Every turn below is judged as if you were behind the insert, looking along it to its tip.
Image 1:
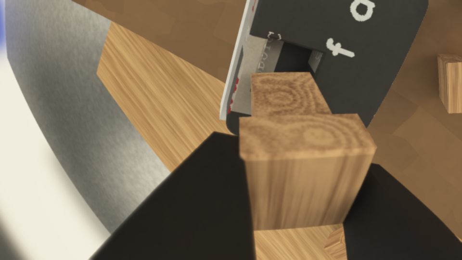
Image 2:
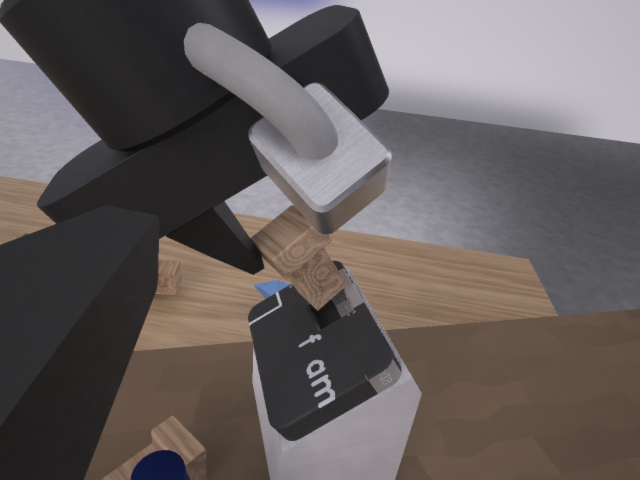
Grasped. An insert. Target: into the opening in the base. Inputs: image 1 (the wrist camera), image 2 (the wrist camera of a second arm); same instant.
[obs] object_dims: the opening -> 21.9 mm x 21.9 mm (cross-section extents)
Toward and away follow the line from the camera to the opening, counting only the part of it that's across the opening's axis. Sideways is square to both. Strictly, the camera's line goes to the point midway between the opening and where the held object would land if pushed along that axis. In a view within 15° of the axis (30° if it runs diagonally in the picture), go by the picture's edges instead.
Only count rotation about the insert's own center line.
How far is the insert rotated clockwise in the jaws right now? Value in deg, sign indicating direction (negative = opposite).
-17

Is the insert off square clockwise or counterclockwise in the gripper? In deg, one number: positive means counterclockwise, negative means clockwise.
17
